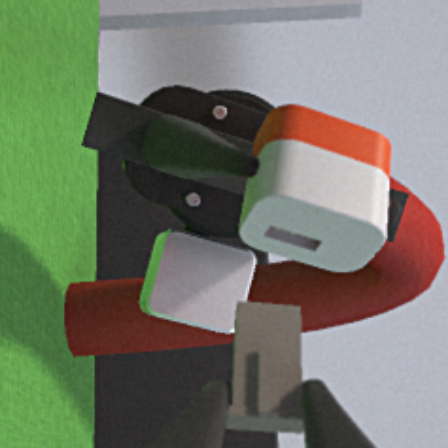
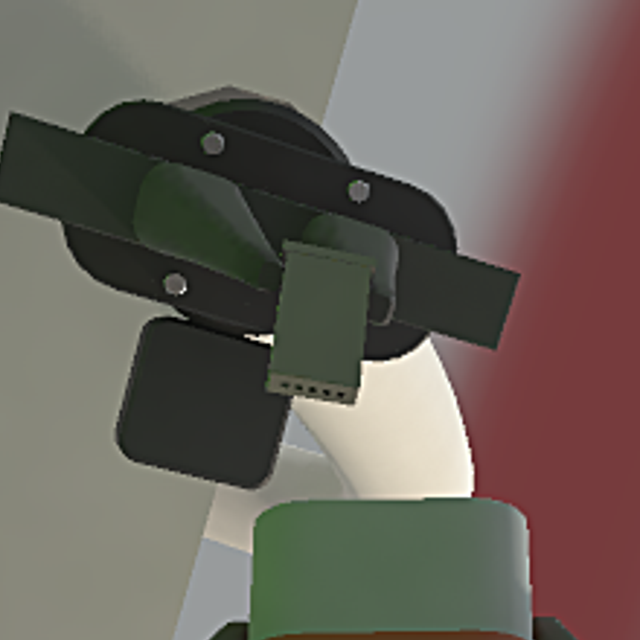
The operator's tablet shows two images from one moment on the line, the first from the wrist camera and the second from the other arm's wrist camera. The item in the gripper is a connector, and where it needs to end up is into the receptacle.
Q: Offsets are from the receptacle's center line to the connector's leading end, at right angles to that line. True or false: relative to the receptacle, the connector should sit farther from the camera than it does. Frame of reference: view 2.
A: False
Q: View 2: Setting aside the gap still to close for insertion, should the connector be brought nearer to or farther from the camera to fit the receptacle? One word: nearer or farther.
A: nearer
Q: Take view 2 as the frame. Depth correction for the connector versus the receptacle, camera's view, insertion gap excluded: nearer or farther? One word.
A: nearer
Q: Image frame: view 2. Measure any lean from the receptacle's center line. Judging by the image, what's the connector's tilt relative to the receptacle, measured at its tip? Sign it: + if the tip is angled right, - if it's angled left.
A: -4°
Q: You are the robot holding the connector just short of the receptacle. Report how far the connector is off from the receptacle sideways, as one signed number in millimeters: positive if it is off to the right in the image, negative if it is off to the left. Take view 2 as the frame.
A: -6.8 mm
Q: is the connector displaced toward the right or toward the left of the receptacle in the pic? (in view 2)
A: toward the left
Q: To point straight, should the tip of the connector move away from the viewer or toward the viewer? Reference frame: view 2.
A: away
